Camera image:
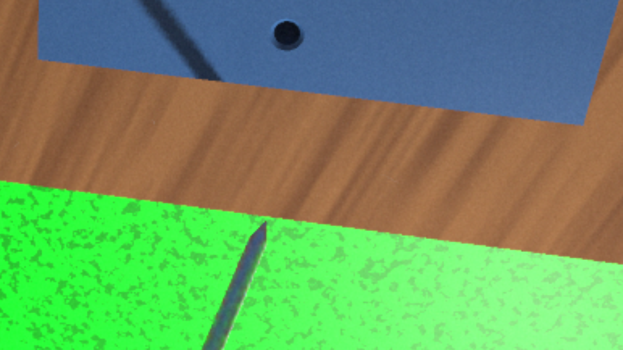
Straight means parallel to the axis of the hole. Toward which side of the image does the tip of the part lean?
Right

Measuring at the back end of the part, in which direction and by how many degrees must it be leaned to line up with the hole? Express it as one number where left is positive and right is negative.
-11°

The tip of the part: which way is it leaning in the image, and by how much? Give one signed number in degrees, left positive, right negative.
-11°

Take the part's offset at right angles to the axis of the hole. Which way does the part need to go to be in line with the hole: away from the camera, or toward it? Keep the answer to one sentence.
It needs to go toward the camera.

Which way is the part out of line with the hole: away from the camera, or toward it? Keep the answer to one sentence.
It is out of line away from the camera.

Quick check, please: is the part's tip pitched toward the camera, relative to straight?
Yes
